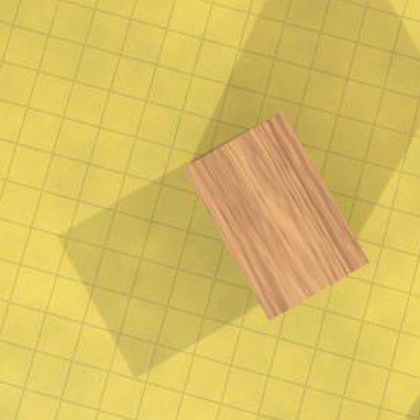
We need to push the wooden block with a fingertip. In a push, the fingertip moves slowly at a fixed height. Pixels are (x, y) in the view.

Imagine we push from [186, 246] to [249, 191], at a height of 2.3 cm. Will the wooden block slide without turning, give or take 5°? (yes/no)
no
